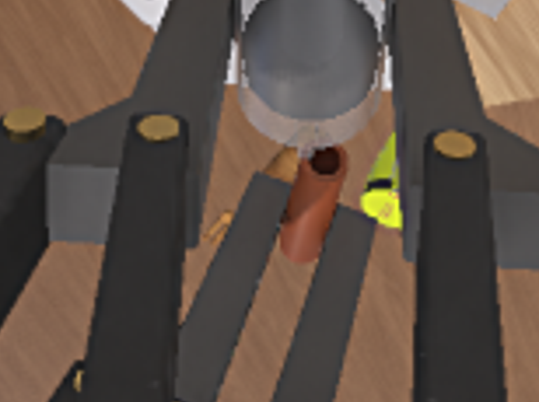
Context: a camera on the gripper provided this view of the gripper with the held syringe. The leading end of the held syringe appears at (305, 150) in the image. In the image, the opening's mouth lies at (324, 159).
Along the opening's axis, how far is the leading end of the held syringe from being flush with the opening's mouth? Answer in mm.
12.8 mm
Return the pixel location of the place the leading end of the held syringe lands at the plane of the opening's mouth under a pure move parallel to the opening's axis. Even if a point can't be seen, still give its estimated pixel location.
(295, 189)
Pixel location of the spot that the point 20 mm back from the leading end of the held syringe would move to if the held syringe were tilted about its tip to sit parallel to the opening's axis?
(323, 83)
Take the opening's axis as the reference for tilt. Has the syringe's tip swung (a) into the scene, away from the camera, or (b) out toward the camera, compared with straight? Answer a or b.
a
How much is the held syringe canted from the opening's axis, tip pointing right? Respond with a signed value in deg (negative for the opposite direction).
6
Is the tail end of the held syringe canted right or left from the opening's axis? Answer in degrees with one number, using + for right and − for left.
-6
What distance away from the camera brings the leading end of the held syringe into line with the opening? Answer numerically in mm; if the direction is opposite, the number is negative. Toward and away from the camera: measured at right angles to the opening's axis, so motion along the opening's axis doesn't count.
7.2
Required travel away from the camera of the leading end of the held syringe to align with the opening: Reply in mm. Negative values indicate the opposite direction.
7.2
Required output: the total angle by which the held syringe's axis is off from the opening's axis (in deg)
7
